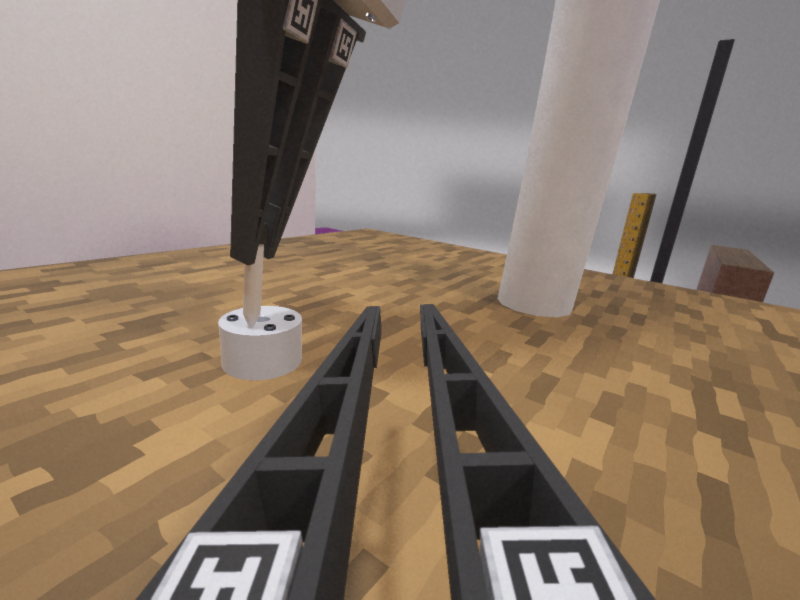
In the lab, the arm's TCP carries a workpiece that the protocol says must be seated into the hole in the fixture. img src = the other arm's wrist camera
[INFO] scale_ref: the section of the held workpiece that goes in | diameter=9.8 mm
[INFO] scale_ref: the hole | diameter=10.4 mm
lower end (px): x=251, y=327
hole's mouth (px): x=261, y=318
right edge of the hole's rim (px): x=270, y=317
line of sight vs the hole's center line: 68°
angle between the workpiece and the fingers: 11°
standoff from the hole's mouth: 0.2 mm
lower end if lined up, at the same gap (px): x=261, y=317
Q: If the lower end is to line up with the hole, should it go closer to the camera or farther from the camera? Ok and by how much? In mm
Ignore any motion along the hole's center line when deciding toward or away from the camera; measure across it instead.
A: farther, 14.1 mm
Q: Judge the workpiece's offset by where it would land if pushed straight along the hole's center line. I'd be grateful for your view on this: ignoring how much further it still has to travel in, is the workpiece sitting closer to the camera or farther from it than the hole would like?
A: closer
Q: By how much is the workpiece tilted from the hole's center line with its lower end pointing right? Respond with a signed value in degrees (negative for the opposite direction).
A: -4
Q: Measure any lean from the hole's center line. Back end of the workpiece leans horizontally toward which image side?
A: Right
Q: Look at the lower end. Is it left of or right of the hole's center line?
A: left
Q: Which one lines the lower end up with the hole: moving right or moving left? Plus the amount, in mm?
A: right, 6.2 mm
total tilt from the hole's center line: 5°
